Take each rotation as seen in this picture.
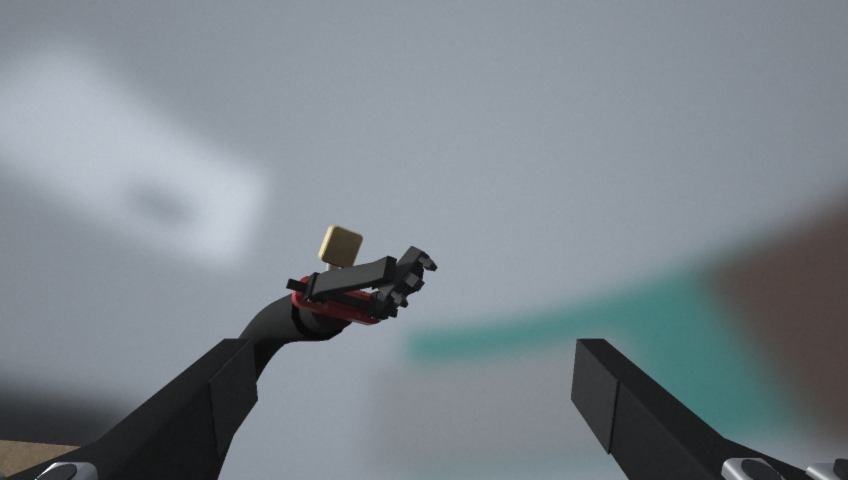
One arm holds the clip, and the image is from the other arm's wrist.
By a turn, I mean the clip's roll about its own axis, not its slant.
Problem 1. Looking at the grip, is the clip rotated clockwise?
Yes
